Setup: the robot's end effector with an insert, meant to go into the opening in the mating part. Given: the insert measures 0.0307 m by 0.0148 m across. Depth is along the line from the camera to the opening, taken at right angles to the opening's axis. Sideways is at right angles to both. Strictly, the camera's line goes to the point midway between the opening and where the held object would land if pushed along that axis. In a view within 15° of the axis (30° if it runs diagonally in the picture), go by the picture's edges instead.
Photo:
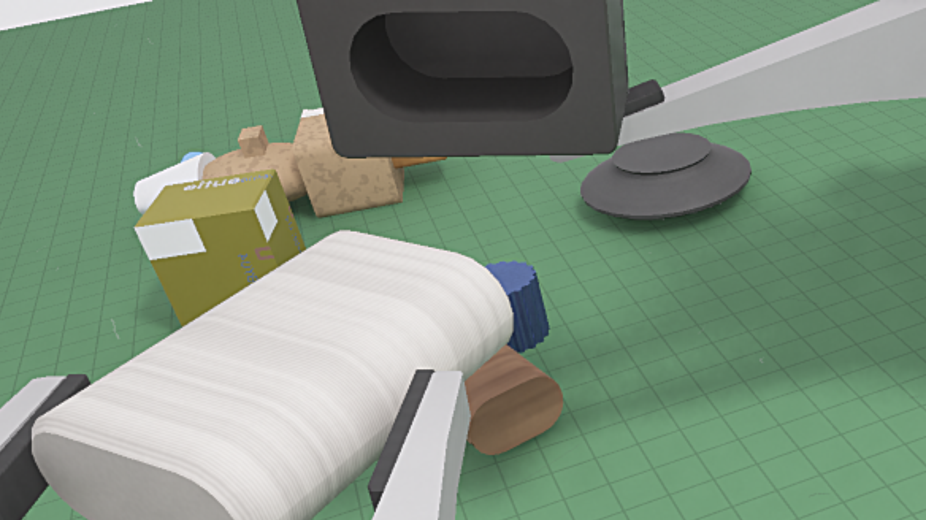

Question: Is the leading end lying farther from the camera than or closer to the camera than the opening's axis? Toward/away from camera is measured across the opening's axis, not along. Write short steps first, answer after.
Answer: Leading end at (420, 288), opening at (461, 68)
Gap along the axis ≈ 25.9 mm
Pushed straight in, it lands at (458, 204)
Its miss has a component of 119.8 px farther from the camera
Scale that way ≈ 6.18 px/mm
Offset = 119.8 / 6.18 = 19.4 mm
Final answer: Farther
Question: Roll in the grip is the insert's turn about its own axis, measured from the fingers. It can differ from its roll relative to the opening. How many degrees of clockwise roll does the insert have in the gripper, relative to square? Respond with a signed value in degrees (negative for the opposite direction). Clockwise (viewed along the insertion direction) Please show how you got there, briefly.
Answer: Across its leading end, its midline runs from (411, 246) to (428, 327)
Square in the fingers, that would run from (411, 246) to (428, 327)
So it's rolled about 0°
Final answer: 0
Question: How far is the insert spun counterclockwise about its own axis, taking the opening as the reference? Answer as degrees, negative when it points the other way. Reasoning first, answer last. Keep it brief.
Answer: Across its leading end, its midline runs from (411, 246) to (428, 327)
Matched to the opening, that would run from (411, 246) to (428, 327)
So it's rolled about 0°
Final answer: 0
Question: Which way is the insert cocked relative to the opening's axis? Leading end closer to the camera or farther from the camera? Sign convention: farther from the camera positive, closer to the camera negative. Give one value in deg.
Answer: -14
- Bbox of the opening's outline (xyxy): [349, 10, 572, 122]
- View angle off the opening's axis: 22°
